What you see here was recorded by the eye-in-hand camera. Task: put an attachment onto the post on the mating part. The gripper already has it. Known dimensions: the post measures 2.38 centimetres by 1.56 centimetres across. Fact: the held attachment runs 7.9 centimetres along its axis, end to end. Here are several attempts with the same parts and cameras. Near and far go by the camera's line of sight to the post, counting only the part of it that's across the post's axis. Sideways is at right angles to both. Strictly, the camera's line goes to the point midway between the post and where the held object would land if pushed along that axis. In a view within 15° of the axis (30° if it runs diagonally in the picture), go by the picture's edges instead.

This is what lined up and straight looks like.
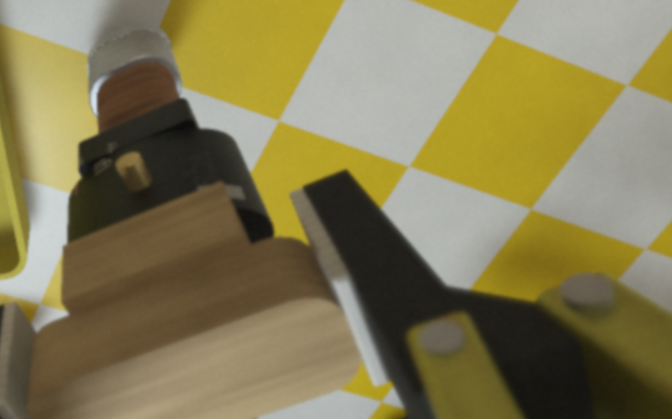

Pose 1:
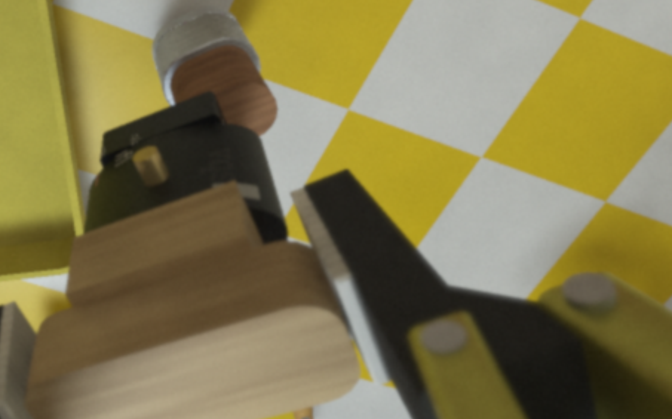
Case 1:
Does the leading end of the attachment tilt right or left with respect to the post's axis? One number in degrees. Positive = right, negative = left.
5
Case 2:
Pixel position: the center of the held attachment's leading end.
(171, 146)

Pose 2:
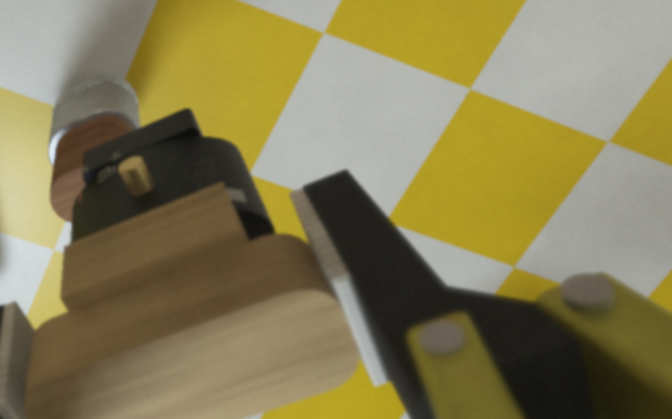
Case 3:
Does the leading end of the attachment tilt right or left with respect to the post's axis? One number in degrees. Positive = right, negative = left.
0
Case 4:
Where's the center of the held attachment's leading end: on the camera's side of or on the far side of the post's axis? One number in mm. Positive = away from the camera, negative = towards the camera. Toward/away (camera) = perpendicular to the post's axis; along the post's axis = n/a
-7
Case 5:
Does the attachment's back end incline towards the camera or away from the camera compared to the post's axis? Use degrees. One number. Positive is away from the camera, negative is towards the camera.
0
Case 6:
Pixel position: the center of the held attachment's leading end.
(151, 163)

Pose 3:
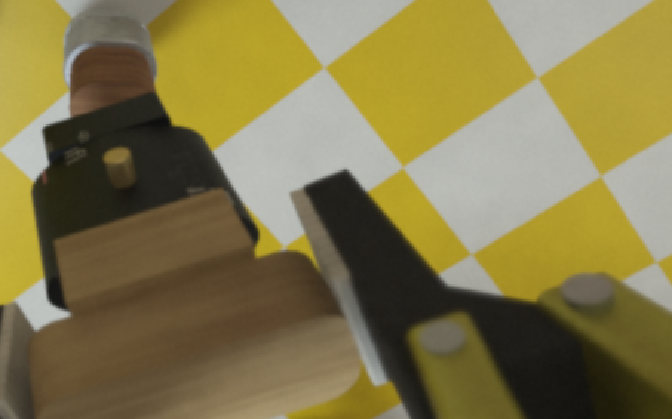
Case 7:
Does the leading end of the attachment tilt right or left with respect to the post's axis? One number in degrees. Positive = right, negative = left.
-8
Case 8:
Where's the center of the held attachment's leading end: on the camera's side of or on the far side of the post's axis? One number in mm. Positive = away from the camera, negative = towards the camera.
1
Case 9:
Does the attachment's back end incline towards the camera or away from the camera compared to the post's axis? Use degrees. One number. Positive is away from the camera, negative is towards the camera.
5
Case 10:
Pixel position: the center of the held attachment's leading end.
(108, 143)

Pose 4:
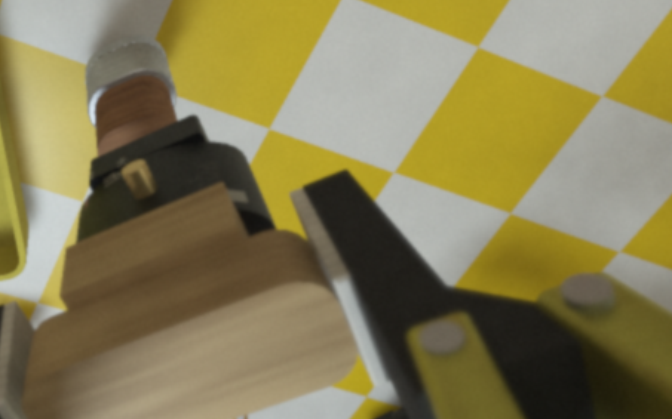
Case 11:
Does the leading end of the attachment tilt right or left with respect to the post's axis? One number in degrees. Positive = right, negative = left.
2
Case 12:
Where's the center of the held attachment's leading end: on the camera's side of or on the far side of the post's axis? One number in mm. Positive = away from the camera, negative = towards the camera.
-2
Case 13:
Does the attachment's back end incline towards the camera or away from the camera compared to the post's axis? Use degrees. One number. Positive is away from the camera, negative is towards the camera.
-6
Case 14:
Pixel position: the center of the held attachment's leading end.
(158, 171)

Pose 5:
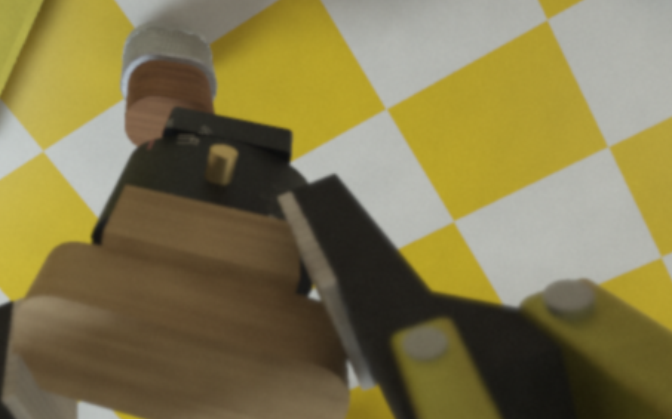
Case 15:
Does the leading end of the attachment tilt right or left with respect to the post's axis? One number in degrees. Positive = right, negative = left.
10
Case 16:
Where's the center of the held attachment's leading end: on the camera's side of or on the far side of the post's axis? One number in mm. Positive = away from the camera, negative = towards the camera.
4
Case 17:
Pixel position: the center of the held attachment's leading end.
(224, 155)

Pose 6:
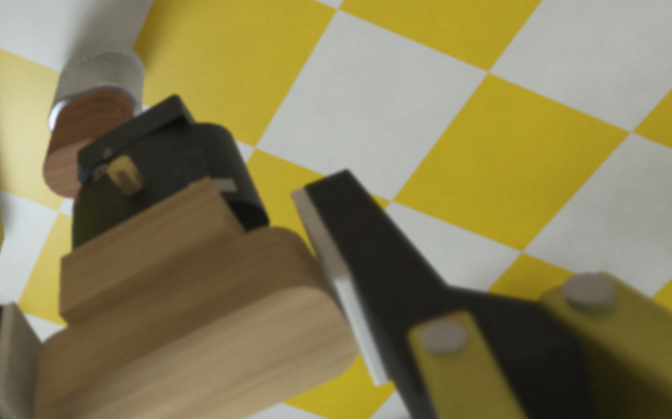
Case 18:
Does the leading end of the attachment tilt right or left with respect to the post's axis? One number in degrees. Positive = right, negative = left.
-5
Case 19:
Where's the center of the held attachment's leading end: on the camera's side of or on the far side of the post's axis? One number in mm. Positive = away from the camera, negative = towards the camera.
-8
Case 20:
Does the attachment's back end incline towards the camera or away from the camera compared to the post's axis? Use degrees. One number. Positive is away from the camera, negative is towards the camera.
-3
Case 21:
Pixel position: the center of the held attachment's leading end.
(146, 153)
